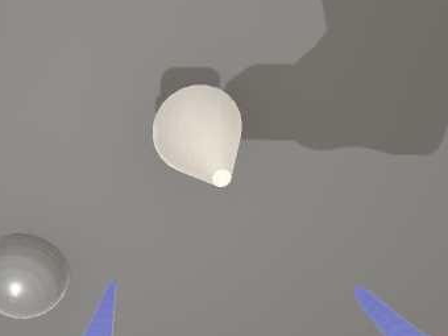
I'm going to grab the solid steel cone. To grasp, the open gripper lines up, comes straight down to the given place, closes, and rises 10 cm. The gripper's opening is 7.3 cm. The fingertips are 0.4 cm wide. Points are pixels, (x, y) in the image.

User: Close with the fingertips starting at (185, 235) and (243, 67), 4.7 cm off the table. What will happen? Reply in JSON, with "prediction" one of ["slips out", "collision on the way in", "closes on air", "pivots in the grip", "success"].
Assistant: {"prediction": "success"}
